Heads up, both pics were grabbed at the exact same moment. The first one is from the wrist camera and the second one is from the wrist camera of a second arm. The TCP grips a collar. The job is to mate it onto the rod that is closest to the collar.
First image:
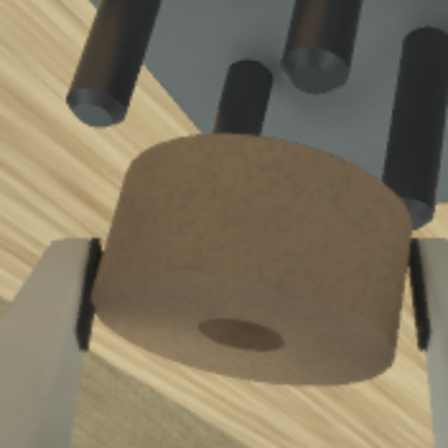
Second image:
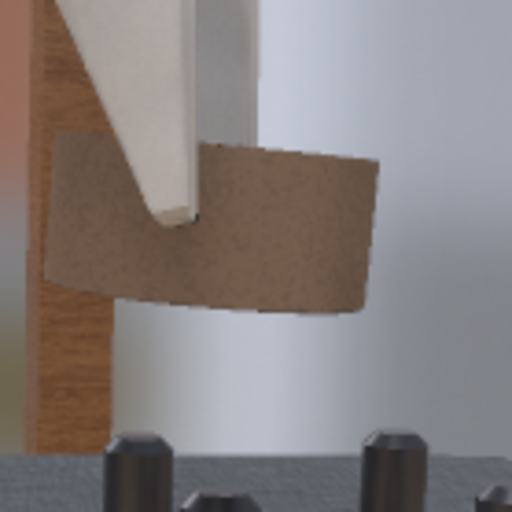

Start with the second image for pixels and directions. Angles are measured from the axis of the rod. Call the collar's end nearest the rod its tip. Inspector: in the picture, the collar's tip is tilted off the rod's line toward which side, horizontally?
Left
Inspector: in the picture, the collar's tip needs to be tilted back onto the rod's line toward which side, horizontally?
Right
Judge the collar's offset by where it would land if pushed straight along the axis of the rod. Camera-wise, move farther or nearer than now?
Farther
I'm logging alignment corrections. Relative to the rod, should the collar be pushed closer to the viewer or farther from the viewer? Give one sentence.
It should be pushed farther from the viewer.
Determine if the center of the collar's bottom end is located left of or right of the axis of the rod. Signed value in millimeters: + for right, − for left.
-3
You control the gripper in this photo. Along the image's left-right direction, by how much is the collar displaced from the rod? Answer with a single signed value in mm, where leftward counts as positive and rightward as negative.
+3 mm
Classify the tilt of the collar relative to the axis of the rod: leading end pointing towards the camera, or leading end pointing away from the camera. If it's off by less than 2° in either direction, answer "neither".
neither
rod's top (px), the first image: (312, 80)
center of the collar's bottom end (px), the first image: (267, 211)
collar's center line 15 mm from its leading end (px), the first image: (248, 304)
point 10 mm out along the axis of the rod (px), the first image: (302, 129)
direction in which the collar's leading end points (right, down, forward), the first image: [0.18, -0.90, 0.41]
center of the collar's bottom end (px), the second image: (204, 292)
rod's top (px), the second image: (221, 491)
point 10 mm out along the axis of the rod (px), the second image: (223, 418)
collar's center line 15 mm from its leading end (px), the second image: (214, 179)
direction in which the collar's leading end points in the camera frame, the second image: [-0.09, 0.95, 0.28]
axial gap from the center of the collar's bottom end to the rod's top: 27 mm
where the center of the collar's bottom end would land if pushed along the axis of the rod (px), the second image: (198, 493)
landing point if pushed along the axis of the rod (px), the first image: (298, 67)
